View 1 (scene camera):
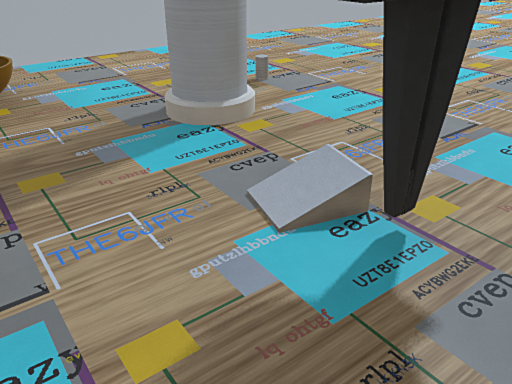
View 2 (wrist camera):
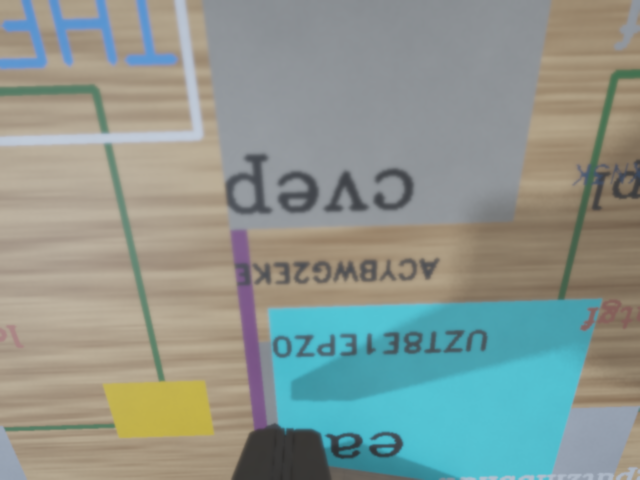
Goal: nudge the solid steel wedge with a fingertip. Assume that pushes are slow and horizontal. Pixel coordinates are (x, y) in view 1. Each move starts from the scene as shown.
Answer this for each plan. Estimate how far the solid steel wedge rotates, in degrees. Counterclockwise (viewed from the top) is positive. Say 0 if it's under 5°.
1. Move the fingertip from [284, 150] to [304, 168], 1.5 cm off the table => 0
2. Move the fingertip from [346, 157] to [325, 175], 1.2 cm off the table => 14
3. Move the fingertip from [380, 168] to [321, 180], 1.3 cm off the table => 0
